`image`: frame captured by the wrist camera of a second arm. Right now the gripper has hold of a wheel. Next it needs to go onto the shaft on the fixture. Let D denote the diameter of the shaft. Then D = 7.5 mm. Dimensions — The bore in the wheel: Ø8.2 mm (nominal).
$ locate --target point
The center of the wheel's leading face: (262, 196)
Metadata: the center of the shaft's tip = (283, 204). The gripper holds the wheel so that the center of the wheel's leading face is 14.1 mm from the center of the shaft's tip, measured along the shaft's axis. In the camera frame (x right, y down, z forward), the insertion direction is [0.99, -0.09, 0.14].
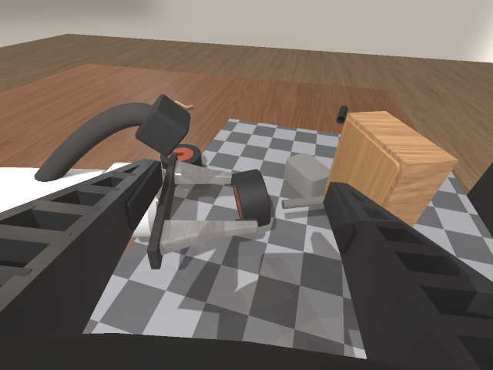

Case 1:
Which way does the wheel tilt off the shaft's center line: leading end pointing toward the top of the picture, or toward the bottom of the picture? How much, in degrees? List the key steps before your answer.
Leading end at (262, 196)
20 mm back along its center line: (239, 201)
If it were straight, that would be at (239, 198)
The difference has a component of 2.7 px toward the bottom of the picture
At about 1.19 px/mm, that's 2.7 / 1.19 = 2.3 mm
Its rear end leans asin(2.3 / 20) = 7° that way, so its leading end points toward the top of the picture
So: 7 degrees up

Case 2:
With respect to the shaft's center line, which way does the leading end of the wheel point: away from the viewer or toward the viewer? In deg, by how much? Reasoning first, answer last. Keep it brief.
If it were straight, the wheel would be seen about 78° from end-on
It's seen about 79° from end-on
Its rear end leans 79 - 78 = 1° away from the viewer, so its leading end points toward the viewer
So: 1 degree toward
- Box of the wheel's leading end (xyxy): [255, 168, 271, 224]
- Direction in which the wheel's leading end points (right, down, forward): [0.97, -0.20, 0.13]
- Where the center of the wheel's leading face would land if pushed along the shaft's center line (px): (278, 194)
